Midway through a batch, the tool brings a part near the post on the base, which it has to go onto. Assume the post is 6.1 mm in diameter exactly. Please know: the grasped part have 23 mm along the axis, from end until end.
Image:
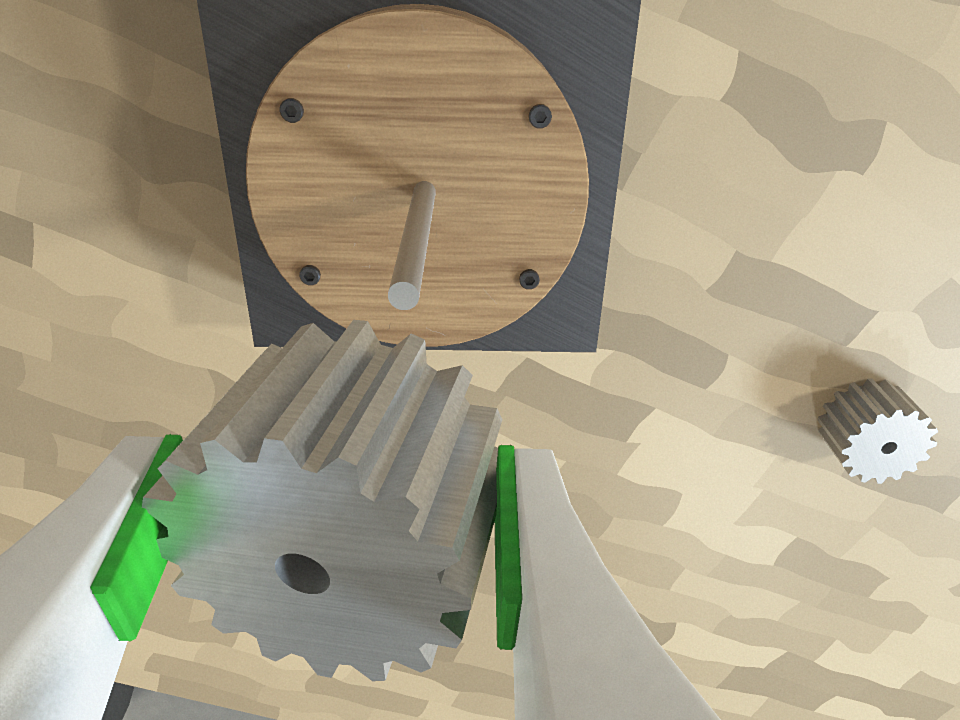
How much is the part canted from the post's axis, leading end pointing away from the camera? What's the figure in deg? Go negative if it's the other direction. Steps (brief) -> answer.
If it were straight, the part would be seen about 38° from end-on
It's seen about 44° from end-on
Its tail end leans 44 - 38 = 6° further from the camera, so its leading end points nearer to the camera
Answer: -6
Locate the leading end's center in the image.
(374, 440)
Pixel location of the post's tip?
(403, 296)
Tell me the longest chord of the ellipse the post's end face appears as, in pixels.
31
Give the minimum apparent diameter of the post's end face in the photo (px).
28
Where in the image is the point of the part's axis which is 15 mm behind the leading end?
(331, 519)
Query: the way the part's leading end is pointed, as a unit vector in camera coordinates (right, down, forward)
[0.21, -0.53, 0.82]
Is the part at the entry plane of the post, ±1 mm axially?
No
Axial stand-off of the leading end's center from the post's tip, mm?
45.5 mm
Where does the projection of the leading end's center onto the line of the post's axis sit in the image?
(374, 440)
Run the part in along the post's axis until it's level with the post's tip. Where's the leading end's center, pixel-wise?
(403, 296)
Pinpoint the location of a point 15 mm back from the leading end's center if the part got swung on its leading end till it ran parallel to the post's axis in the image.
(358, 518)
